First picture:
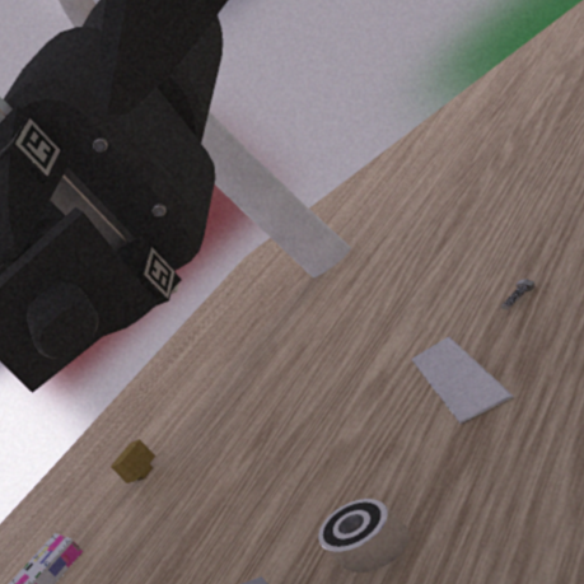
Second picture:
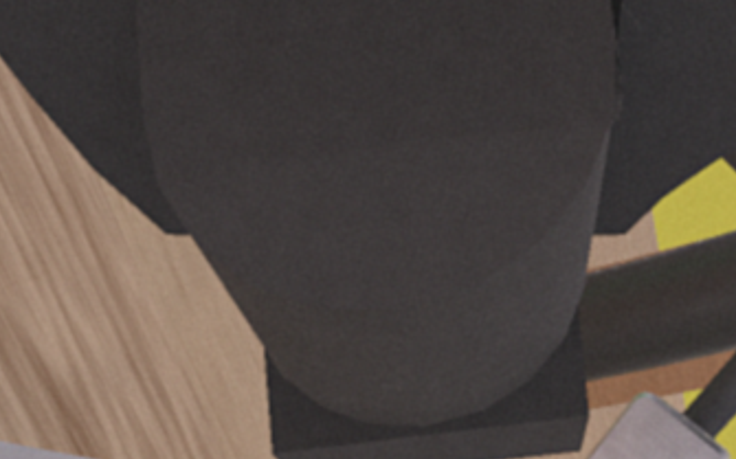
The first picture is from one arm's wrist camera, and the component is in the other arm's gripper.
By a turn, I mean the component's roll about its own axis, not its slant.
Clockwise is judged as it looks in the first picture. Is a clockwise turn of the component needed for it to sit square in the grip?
No
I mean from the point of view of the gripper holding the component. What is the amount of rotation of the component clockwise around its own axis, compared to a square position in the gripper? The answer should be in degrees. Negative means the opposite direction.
-5.3
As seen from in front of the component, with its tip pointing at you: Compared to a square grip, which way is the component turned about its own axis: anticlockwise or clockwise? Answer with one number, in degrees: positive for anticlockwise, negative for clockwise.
-5.3
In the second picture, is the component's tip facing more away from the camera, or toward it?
Away
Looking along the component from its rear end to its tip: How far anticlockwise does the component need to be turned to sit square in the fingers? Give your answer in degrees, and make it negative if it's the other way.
-5.3
